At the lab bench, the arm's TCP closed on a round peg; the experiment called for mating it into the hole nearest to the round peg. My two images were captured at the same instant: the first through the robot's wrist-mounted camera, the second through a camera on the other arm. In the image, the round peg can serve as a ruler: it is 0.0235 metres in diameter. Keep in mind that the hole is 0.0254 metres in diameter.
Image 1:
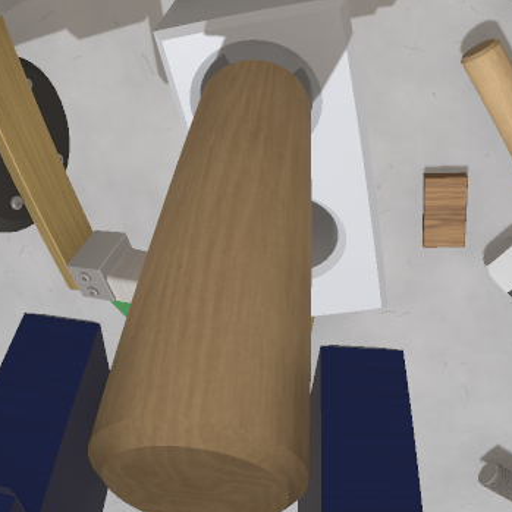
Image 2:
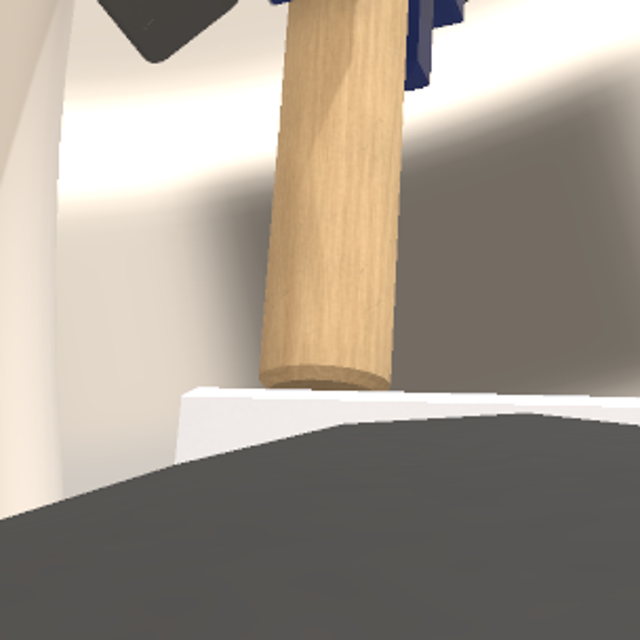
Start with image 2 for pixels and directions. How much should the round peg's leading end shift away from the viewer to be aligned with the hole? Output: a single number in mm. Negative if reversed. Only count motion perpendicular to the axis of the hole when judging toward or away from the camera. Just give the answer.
-0.5

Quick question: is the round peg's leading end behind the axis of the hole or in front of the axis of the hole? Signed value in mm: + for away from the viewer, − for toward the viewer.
0.5

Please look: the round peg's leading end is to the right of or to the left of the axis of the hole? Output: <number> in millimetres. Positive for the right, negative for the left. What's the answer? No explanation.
-0.6

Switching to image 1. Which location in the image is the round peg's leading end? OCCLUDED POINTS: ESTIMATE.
x=255, y=107

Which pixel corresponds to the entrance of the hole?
x=255, y=102

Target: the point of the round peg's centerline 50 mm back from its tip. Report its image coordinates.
x=229, y=265

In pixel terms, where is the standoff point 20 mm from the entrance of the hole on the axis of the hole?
x=247, y=148

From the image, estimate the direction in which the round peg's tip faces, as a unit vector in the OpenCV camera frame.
[0.05, -0.57, 0.82]

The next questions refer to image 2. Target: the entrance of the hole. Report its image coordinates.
x=325, y=414

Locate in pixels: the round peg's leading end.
x=324, y=394

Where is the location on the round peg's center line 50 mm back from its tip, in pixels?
x=340, y=138

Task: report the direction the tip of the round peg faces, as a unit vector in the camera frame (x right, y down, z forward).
[-0.05, 0.98, -0.20]

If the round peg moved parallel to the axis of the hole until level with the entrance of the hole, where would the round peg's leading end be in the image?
x=322, y=414

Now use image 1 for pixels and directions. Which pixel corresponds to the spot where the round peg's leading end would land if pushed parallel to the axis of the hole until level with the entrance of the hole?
x=256, y=99

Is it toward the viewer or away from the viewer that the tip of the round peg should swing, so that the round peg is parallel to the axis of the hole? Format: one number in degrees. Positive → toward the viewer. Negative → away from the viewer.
-0.1
